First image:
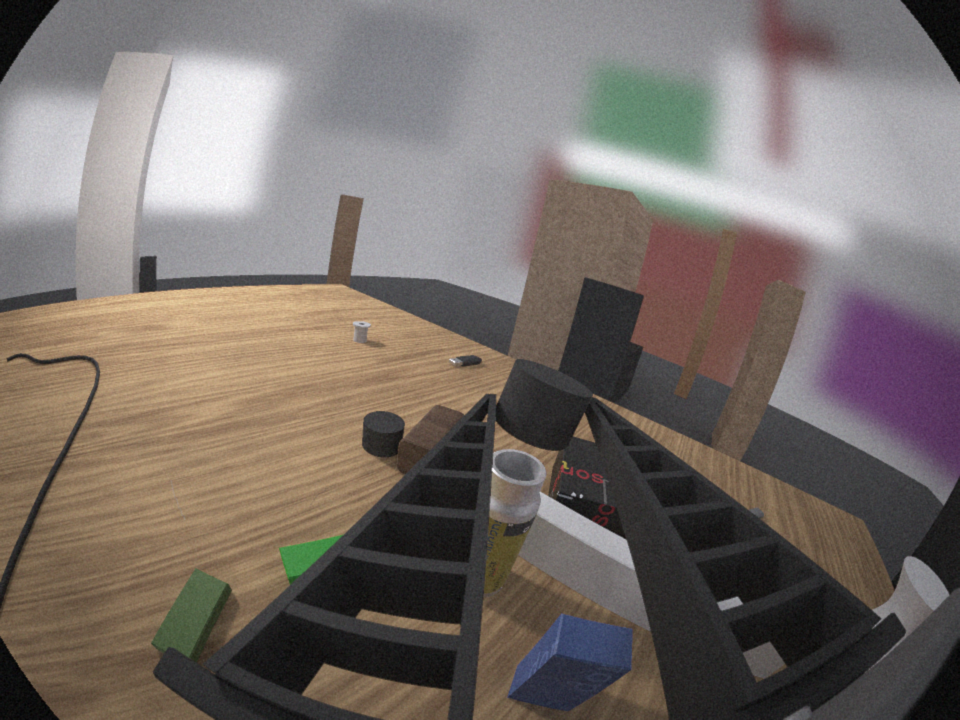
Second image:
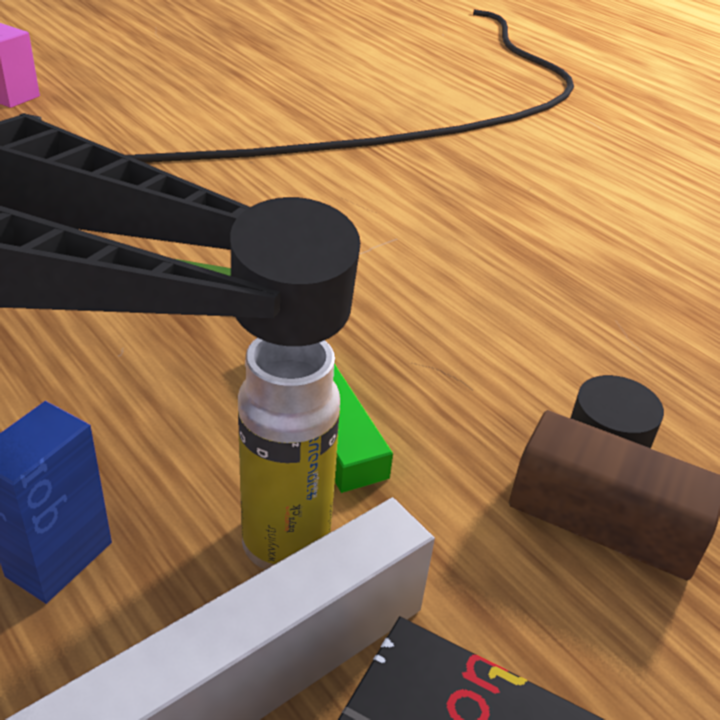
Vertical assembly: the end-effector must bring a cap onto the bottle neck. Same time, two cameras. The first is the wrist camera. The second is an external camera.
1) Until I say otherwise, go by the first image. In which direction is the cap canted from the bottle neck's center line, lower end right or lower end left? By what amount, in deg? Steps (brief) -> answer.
Lower end at (530, 428)
10 mm back along its center line: (542, 403)
If it were straight, that would be at (538, 403)
The difference has a component of 3.7 px right
At about 2.95 px/mm, that's 3.7 / 2.95 = 1.3 mm
Its back end leans asin(1.3 / 10) = 7° that way, so its lower end points left
=> left, 7°
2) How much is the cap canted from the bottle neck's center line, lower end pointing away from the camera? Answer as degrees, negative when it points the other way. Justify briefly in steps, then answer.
If it were straight, the cap would be seen about 63° from end-on
It's seen about 70° from end-on
Its back end leans 70 - 63 = 7° away from the camera, so its lower end points towards the camera
=> -7
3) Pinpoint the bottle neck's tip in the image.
(518, 465)
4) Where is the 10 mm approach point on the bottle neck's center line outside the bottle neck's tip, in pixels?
(525, 443)
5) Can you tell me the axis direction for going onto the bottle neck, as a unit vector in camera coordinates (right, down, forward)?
[-0.21, 0.93, 0.32]
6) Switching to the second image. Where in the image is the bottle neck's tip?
(290, 355)
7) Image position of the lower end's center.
(291, 302)
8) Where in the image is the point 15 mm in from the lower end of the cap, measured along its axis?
(294, 255)
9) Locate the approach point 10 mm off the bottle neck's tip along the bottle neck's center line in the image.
(290, 322)
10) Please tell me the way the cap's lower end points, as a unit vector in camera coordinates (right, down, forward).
[-0.11, 0.65, 0.75]
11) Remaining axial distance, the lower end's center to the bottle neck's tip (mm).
16.2 mm
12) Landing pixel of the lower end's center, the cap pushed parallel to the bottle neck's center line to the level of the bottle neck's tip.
(290, 355)
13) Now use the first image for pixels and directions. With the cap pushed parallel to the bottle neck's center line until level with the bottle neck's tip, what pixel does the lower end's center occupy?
(518, 465)
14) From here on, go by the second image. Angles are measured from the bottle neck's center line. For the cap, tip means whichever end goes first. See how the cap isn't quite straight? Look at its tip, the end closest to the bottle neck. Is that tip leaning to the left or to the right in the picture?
Left
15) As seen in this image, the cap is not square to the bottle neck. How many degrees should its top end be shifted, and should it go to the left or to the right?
2 degrees, to the left
